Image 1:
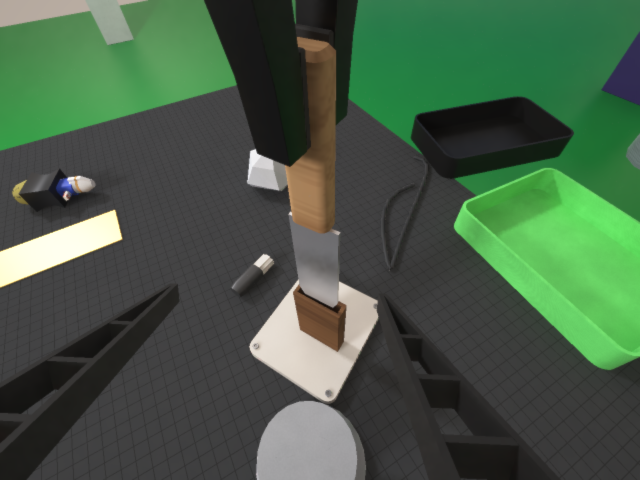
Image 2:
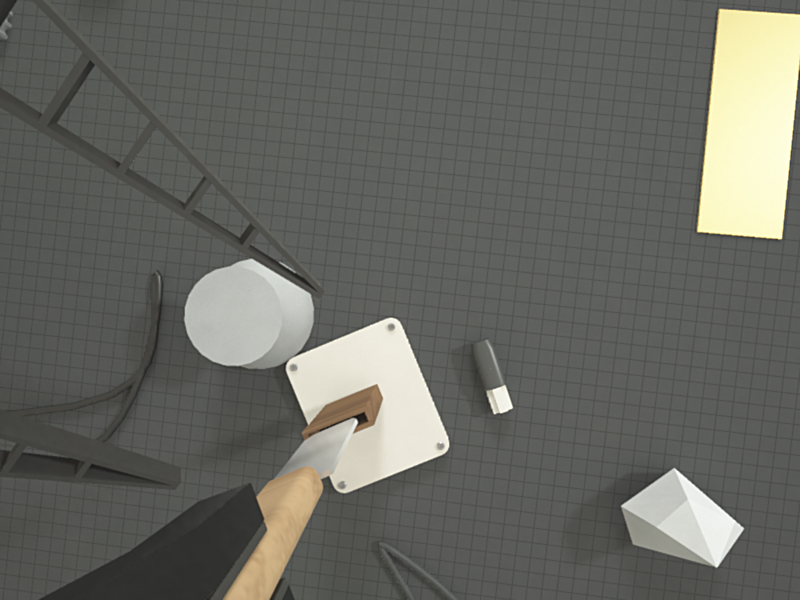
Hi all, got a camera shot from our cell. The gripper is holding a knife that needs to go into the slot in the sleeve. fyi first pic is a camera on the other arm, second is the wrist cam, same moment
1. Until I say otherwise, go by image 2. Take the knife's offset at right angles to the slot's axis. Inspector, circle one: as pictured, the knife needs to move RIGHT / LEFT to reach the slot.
Right

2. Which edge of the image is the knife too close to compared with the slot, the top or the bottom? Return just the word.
top

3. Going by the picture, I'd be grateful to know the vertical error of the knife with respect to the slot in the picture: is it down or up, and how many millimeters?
Up, 1.3 mm

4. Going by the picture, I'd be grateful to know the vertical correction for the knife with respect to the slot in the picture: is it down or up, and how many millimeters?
Down, 1.3 mm

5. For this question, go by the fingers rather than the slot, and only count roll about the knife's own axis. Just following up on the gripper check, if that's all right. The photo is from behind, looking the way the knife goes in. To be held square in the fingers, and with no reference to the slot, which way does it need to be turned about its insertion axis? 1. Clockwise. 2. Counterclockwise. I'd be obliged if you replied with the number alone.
1

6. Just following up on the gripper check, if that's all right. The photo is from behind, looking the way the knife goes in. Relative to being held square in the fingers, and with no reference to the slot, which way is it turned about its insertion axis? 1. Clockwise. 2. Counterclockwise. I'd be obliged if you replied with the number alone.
2
